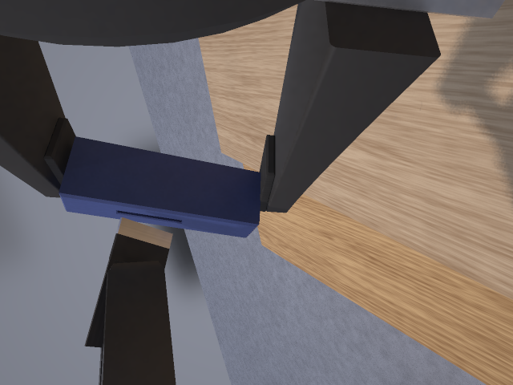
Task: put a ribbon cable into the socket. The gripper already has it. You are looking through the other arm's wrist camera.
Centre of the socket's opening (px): (150, 217)
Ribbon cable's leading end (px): (147, 226)
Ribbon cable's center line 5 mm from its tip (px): (142, 245)
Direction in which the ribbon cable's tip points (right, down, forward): [0.16, -0.93, 0.32]
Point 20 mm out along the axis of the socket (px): (135, 296)
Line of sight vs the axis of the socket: 71 deg
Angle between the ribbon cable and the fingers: 15 deg
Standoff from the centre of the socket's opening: 2.6 mm
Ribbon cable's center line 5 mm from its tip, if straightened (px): (144, 245)
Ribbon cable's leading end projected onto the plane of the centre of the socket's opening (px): (149, 216)

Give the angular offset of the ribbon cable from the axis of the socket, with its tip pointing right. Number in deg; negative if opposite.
4

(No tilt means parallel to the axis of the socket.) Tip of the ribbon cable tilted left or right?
Right

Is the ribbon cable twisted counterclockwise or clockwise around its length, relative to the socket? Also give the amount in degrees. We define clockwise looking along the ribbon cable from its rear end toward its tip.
Clockwise, 30 deg

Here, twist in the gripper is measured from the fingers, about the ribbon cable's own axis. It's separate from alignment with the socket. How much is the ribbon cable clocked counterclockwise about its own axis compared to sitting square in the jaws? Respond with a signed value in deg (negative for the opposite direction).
-23

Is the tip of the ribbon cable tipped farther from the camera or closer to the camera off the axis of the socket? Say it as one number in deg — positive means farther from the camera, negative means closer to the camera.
-7

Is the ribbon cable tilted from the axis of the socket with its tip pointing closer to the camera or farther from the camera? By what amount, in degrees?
Closer, 7 deg
